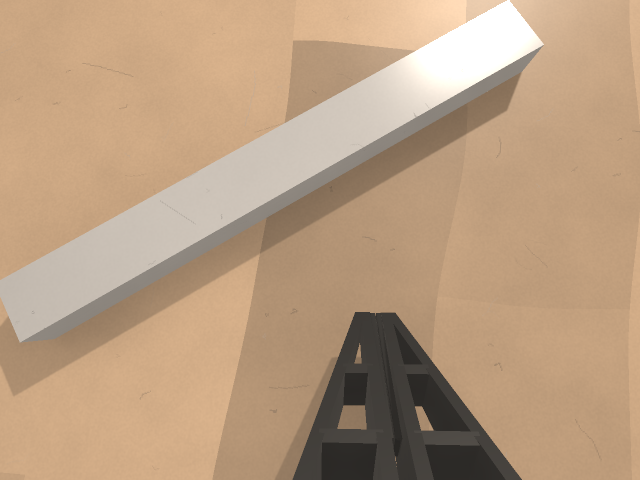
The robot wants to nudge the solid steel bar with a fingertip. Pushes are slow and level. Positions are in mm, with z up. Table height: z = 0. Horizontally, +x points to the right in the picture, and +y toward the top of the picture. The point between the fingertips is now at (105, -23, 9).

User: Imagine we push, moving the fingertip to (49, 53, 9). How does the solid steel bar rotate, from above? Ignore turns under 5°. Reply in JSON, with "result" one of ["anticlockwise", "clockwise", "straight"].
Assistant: {"result": "clockwise"}
